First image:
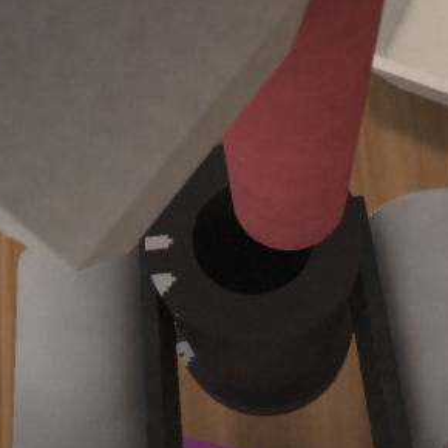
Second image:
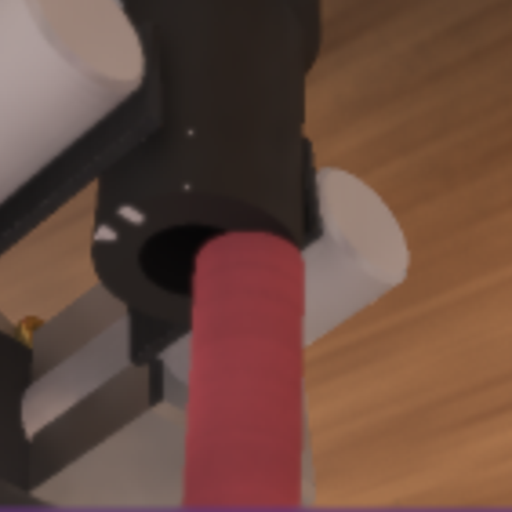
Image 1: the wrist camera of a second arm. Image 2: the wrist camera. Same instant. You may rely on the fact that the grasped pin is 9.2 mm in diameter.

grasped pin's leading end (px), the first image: (288, 197)
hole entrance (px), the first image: (252, 236)
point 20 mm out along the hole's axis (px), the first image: (238, 122)
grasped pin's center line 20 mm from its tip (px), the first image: (290, 68)
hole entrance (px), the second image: (197, 261)
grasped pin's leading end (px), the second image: (250, 266)
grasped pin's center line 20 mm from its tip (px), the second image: (243, 466)
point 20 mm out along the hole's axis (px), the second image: (185, 461)
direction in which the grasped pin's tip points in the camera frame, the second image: [0.00, -0.84, 0.54]
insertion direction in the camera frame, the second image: [0.00, -0.84, 0.54]
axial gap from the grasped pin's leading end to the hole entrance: 0.1 mm
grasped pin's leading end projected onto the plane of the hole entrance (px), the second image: (250, 265)
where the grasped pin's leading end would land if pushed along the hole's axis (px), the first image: (288, 197)

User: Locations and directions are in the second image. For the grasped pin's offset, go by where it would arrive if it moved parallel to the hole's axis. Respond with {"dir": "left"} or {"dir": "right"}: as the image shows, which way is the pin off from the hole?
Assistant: {"dir": "right"}

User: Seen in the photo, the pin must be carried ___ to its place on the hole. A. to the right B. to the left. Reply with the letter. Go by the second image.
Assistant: B

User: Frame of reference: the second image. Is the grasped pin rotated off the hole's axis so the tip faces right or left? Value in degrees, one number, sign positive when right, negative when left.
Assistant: 0

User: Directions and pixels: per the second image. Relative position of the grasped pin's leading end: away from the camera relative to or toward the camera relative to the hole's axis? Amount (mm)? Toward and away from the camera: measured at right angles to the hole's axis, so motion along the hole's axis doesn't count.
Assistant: away, 0.1 mm
